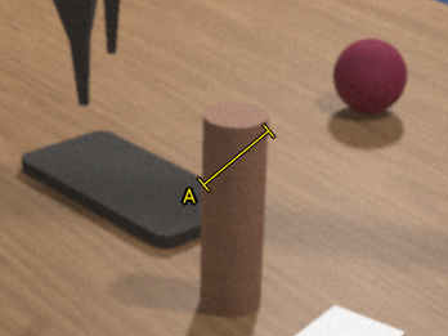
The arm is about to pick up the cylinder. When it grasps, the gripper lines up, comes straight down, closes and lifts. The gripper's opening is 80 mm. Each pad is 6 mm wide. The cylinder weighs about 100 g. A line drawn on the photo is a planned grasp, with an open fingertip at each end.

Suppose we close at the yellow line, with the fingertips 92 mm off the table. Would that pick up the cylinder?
Yes
